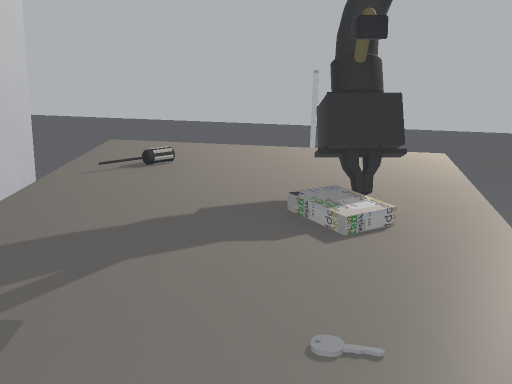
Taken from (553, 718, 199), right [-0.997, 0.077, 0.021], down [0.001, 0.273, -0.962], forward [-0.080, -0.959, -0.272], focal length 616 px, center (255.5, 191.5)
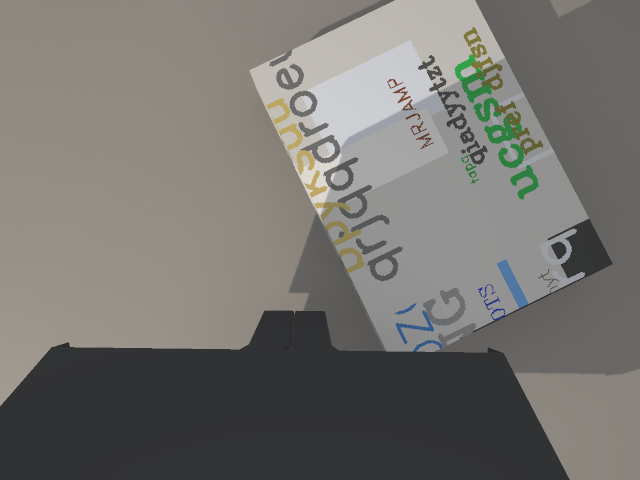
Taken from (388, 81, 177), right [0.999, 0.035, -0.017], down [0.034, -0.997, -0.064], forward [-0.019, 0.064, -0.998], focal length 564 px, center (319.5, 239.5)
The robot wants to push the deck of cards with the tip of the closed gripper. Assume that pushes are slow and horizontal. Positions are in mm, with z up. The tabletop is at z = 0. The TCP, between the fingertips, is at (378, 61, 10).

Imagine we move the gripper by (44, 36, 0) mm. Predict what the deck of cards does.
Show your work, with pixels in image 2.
The push goes from (295, 341) to (448, 226).
In image 2, it goes mostly right.
The center of mass is at (422, 171).
The push's line passes below the center of mass.
Pushing right, below the center of mass, turns it counterclockwise.
Answer: It slides, and turns counterclockwise by about 30° (seen from above).

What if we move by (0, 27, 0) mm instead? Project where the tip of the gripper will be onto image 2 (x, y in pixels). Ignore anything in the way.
(296, 250)
